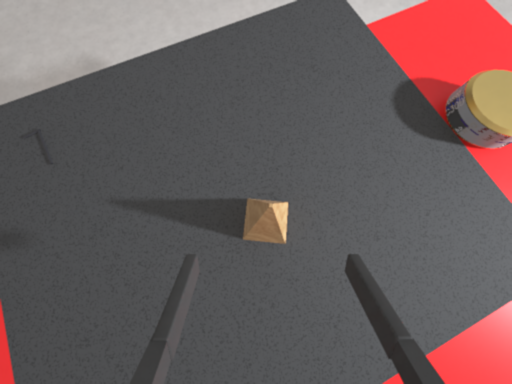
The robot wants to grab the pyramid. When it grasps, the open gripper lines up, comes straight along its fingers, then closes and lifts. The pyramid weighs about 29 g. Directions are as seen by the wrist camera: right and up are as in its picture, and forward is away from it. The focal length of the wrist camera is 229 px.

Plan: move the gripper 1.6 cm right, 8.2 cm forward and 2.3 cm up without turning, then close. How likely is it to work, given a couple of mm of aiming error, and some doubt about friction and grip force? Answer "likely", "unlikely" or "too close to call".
likely

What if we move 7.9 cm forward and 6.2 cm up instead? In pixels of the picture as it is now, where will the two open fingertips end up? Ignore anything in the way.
(221, 163) and (310, 163)

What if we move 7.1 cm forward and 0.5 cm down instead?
(220, 242) and (312, 242)

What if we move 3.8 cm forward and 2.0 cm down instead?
(212, 275) and (324, 274)
